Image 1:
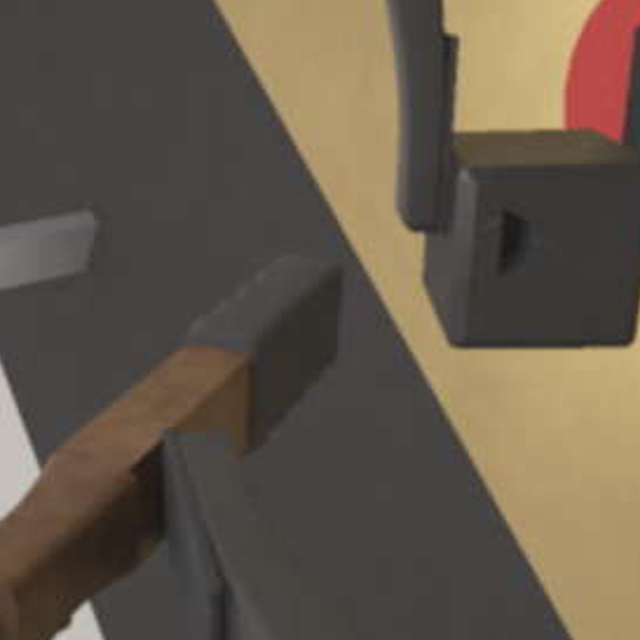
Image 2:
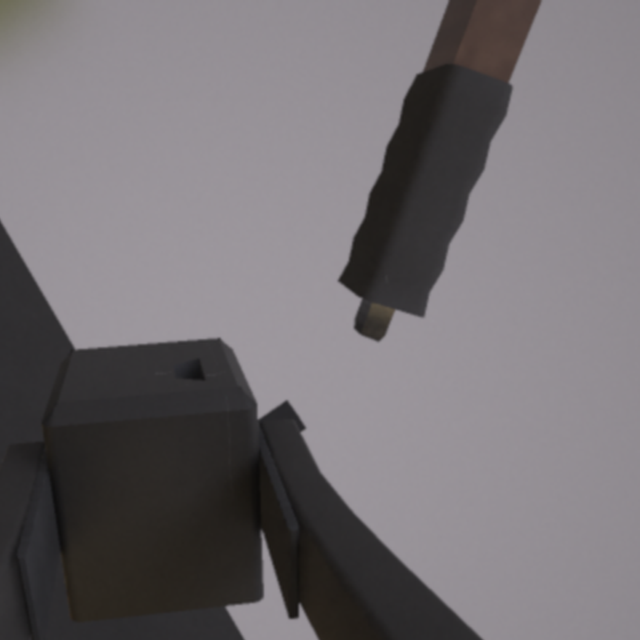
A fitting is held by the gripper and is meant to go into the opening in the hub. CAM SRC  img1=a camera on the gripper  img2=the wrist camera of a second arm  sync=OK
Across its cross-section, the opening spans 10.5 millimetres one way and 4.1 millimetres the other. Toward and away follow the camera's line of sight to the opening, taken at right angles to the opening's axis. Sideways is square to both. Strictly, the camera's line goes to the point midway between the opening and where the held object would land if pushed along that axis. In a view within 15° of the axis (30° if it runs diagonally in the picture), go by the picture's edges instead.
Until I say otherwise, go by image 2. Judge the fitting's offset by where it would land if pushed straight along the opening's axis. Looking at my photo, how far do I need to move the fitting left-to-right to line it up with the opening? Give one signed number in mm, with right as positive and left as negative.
-26.7 mm
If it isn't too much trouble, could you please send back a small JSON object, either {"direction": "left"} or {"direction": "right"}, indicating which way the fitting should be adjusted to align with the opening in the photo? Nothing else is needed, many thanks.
{"direction": "left"}
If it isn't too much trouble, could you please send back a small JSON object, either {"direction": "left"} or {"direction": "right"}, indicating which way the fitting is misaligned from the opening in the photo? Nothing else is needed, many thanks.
{"direction": "right"}
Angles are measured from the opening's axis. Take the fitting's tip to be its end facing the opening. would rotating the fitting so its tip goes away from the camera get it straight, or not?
yes
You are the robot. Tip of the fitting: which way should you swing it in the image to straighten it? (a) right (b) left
a
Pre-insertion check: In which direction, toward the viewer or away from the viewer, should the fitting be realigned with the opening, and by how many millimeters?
Toward the viewer, 13.8 mm
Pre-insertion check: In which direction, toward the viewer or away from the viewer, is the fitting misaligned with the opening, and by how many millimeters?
Away from the viewer, 13.8 mm
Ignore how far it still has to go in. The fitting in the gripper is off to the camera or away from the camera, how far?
Away from the camera, 13.8 mm.
